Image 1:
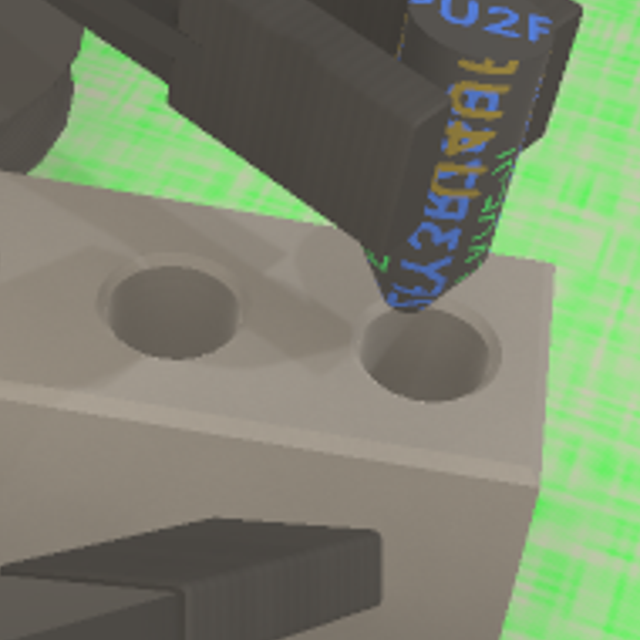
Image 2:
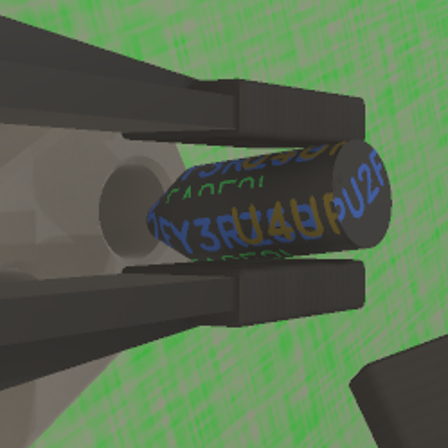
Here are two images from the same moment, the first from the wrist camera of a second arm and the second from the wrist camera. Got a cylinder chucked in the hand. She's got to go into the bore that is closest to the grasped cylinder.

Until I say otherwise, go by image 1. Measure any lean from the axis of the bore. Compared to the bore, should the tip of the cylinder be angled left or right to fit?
Right.

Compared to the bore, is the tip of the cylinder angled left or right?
Left.

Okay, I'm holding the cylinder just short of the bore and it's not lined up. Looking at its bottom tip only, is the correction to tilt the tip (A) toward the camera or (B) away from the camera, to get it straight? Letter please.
B

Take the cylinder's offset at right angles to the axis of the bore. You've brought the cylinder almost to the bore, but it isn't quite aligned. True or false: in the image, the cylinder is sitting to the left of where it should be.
True

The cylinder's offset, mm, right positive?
-3.7 mm

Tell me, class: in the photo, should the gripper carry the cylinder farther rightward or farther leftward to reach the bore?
It should carry it farther rightward.
